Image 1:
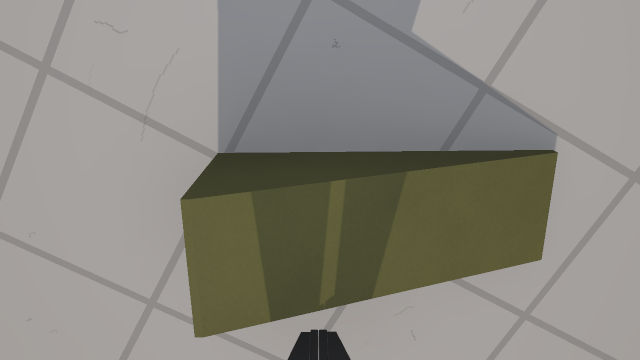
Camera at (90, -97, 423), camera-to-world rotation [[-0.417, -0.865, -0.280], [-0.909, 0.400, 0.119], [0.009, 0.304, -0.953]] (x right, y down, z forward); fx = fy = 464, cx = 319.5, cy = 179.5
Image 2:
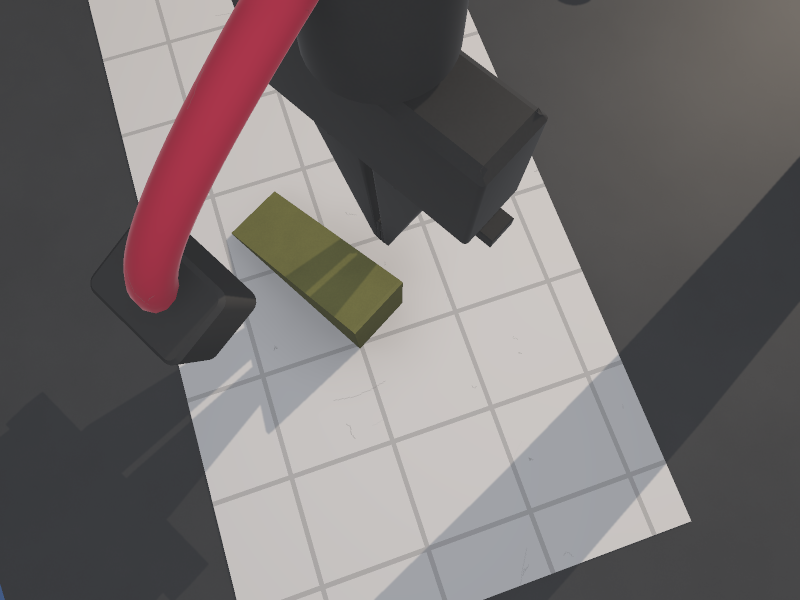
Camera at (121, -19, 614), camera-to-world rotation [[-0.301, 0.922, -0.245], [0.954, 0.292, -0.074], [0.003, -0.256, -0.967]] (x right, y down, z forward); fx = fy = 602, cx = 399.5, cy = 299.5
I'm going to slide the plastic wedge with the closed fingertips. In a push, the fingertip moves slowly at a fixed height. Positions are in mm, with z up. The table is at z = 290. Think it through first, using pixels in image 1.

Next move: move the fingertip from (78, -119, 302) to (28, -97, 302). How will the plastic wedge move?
Center of mass: (339, 224)
Path: (416, 40) to (405, 241)
Looking along the push, its line passes 19 mm left of the center of mass.
Pushing on the left turns it clockwise.
Answer: It slides, and turns clockwise by about 35° (seen from above).
